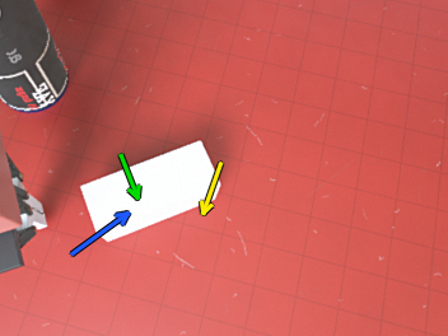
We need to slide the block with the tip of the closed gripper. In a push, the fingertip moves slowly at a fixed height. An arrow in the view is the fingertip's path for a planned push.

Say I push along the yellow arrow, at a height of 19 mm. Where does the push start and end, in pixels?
From (220, 163) to (203, 213)

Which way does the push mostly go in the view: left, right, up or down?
down

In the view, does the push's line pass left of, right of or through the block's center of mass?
Right of it

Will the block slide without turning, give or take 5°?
No
